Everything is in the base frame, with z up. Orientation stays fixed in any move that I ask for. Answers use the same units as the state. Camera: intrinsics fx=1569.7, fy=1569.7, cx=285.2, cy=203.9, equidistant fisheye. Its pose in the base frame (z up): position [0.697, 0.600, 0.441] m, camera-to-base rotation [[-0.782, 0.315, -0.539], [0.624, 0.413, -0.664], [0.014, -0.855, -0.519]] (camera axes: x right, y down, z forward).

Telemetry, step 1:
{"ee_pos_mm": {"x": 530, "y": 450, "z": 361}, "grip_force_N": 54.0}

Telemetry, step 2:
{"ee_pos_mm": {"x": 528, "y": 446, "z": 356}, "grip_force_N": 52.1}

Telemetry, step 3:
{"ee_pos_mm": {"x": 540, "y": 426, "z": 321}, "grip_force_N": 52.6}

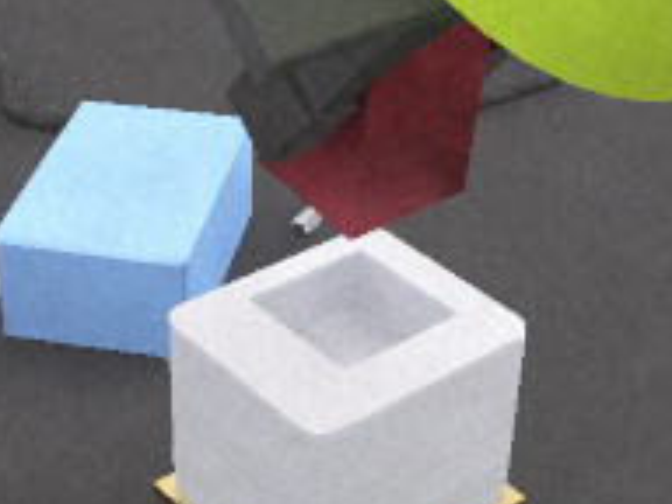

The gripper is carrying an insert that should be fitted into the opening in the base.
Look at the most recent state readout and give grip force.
52.6 N
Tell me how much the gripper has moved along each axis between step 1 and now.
{"x": 10, "y": -24, "z": -40}
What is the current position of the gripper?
{"x": 540, "y": 426, "z": 321}
